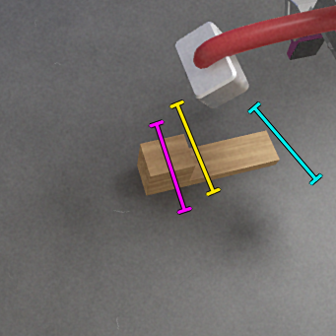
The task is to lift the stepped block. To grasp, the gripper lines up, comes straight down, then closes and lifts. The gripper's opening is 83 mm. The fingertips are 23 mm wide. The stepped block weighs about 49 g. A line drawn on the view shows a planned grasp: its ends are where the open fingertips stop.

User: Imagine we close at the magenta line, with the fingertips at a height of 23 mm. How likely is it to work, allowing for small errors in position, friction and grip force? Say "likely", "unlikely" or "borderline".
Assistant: likely
